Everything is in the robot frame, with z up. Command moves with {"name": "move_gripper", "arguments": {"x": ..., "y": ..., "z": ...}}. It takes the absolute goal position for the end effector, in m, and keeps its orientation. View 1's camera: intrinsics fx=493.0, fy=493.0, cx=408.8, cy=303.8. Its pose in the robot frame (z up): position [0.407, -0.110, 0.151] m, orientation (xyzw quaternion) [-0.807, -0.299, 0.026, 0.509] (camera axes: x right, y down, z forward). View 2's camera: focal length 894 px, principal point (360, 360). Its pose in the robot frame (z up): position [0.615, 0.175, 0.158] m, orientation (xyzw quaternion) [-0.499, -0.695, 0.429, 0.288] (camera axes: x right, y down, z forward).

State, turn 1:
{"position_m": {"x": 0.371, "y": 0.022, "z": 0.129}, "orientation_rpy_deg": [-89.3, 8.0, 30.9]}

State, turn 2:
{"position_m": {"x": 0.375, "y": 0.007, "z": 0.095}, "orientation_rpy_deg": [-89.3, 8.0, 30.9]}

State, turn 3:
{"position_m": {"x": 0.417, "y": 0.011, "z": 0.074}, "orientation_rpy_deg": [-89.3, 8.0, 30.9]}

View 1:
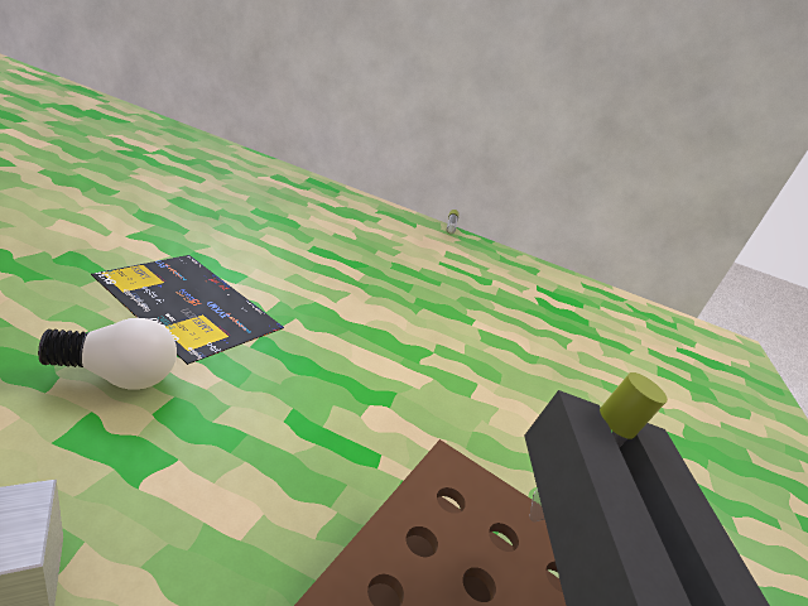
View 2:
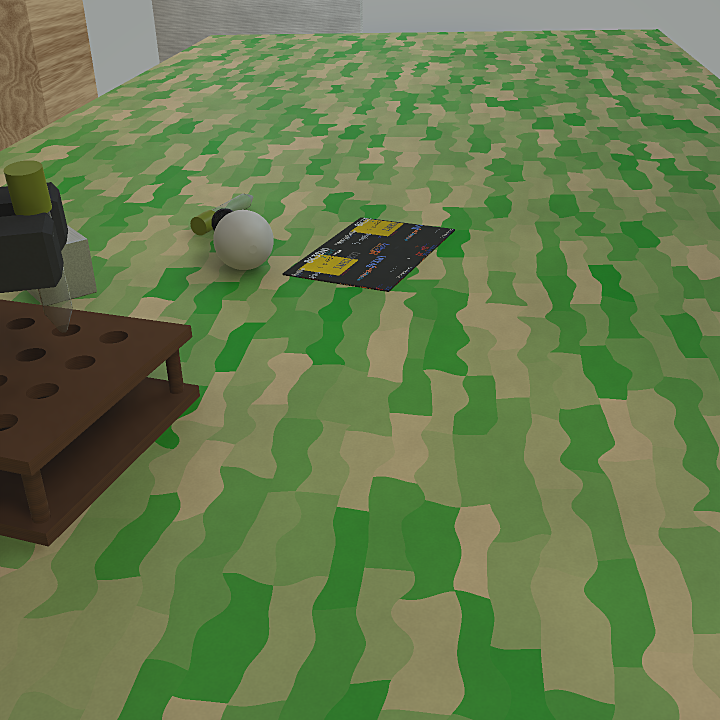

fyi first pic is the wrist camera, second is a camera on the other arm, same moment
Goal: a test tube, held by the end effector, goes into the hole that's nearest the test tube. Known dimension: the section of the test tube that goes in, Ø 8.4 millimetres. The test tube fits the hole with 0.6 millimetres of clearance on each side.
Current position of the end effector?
{"x": 0.417, "y": 0.011, "z": 0.074}
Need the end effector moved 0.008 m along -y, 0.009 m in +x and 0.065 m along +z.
{"name": "move_gripper", "arguments": {"x": 0.426, "y": 0.003, "z": 0.139}}
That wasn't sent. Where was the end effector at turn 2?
{"x": 0.375, "y": 0.007, "z": 0.095}
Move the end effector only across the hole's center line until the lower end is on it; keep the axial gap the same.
{"name": "move_gripper", "arguments": {"x": 0.413, "y": 0.011, "z": 0.074}}
